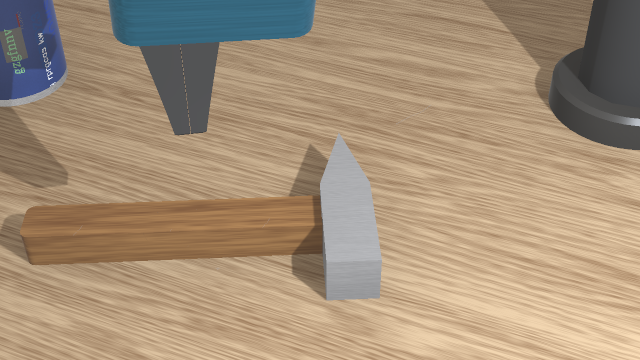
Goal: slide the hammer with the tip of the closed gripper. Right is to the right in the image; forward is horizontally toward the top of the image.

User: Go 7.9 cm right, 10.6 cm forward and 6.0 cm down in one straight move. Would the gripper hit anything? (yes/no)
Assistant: no
